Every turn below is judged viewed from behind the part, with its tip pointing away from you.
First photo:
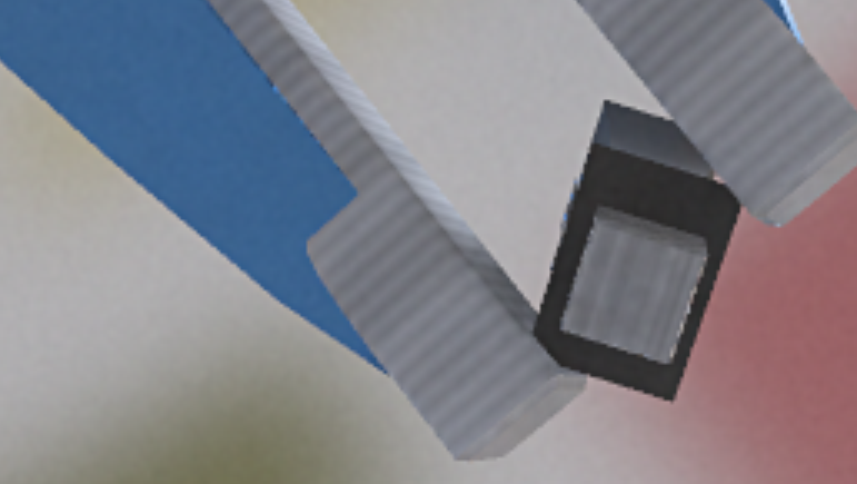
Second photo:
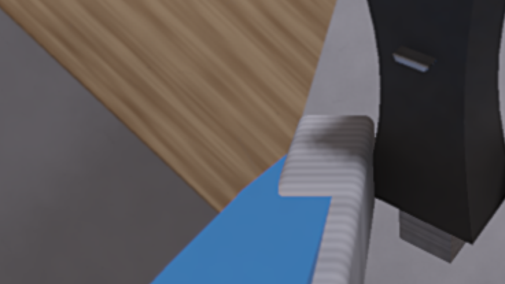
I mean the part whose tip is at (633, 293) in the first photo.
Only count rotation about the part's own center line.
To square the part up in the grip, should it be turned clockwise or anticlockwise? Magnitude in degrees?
anticlockwise, 32°
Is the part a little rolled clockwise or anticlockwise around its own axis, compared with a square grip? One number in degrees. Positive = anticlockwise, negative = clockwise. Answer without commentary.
-32
